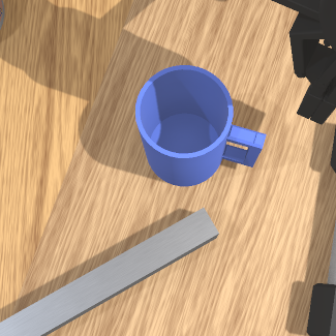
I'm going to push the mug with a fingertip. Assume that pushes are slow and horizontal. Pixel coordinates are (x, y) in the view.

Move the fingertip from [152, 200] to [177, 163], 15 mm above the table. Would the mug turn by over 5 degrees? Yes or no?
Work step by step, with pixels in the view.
In the view, it goes mostly up.
The center of mass is at [191, 136]. Projected to the push's height, it's at [191, 144].
The push's line passes through the center of mass.
Pushing up, through the center of mass, slides it with almost no turn.
Answer: No
